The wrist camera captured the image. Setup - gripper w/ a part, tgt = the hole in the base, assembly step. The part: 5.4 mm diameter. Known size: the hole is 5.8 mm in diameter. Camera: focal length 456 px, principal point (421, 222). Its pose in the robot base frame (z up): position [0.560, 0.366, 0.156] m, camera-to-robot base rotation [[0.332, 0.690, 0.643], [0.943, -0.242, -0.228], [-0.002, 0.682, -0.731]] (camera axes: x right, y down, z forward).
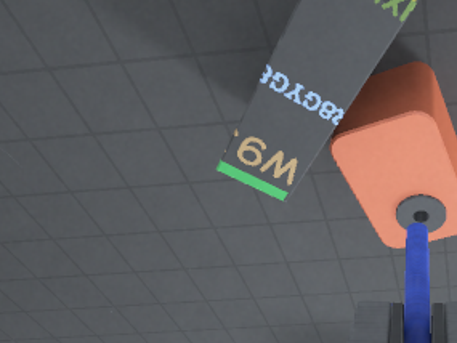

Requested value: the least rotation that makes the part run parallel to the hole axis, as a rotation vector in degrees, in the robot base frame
[1, 1, 0]
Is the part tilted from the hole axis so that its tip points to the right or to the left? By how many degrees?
Left, 1 deg
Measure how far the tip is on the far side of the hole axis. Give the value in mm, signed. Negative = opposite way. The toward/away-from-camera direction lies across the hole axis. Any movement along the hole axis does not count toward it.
-30.0
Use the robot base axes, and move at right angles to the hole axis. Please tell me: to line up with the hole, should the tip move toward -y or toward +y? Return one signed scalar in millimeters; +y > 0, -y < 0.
-9.2
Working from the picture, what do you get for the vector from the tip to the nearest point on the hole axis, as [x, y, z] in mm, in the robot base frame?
[28.6, -9.2, 0.0]
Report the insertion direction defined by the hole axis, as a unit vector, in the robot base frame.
[0.00, 0.00, -1.00]
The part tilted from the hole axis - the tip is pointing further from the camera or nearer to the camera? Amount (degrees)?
Further, 2 deg
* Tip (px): (417, 229)
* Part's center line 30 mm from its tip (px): (417, 331)
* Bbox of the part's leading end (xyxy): [406, 221, 427, 237]
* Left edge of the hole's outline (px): (413, 216)
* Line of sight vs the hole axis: 42 deg
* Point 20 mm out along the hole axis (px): (421, 258)
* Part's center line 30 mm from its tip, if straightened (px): (415, 334)
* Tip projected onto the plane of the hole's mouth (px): (418, 144)
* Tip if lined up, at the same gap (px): (420, 303)
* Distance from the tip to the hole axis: 30.0 mm
